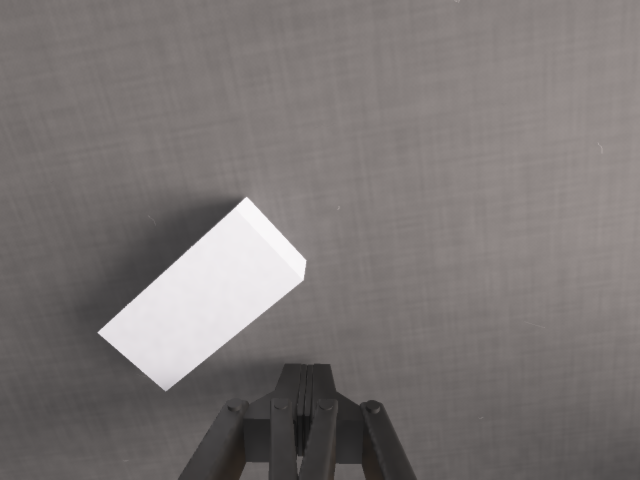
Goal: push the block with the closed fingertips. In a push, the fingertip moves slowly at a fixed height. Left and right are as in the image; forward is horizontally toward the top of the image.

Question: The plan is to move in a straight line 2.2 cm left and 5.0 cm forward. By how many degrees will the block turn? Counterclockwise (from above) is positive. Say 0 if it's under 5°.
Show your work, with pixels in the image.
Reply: The push goes from (307, 382) to (245, 263).
In the image, it goes mostly up.
The center of mass is at (205, 295). Projected to the push's height, it's at (208, 290).
The push's line passes right of the center of mass.
Pushing up, right of the center of mass, turns it counterclockwise.
Answer: 42

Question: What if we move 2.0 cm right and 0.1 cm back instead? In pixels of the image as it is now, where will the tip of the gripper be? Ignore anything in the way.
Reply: (358, 385)

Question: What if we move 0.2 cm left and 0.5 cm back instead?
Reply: (303, 392)
